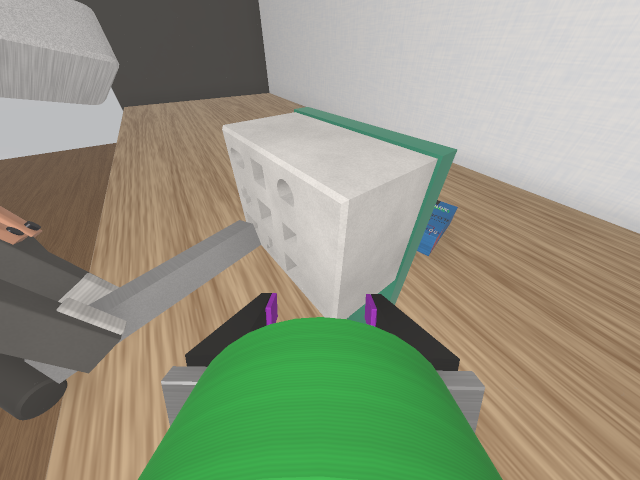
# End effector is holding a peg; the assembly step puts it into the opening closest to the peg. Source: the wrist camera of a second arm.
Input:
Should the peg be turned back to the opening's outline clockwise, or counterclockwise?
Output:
clockwise
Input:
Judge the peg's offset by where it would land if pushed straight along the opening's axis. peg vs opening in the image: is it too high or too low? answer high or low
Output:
low
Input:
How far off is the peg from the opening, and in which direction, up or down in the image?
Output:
6 mm down
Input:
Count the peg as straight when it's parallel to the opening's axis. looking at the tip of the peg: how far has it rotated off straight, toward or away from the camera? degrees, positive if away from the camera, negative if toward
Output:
+10°
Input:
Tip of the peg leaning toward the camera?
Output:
No
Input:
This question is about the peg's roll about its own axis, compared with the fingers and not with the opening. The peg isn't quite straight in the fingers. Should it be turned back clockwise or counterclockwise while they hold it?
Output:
It should be turned back counterclockwise, 8 degrees.
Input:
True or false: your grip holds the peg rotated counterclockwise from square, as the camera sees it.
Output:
False
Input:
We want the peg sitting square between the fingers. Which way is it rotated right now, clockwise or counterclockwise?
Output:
Right now it's rotated clockwise, by 8°.
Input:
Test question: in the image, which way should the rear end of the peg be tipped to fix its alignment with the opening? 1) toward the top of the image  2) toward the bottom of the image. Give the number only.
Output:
1
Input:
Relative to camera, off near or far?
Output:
Far
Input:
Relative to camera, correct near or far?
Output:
Near
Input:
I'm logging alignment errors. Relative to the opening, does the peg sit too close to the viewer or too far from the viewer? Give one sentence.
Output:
It sits too far from the viewer.
